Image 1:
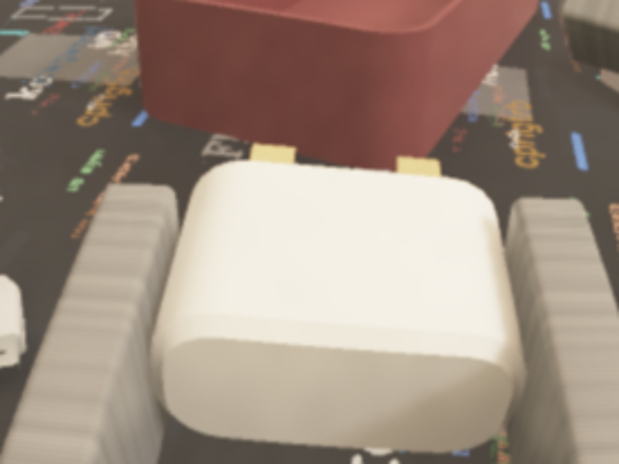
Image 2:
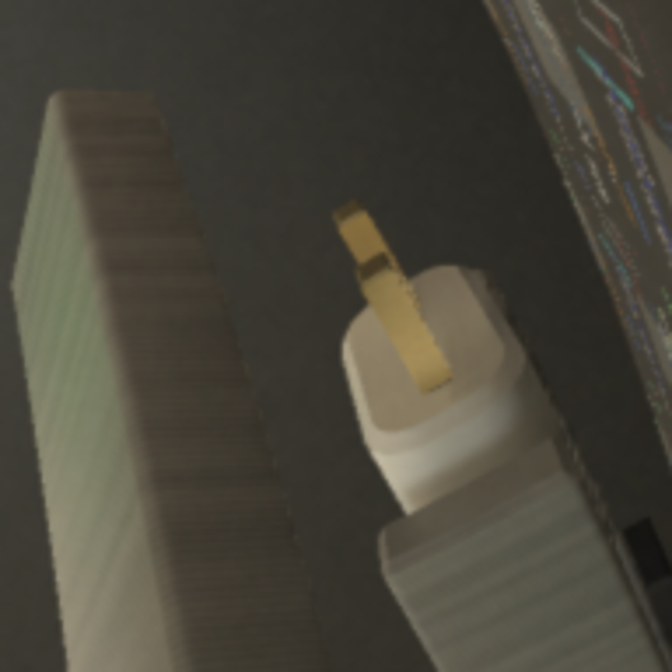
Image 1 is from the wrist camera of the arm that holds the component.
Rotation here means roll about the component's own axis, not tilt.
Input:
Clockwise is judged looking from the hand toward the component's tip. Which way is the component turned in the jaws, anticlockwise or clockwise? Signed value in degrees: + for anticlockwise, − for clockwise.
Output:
-4
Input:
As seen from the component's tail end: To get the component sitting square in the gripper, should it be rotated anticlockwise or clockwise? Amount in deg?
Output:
4° anticlockwise
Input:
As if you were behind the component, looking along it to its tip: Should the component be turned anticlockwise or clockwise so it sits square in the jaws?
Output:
Anticlockwise
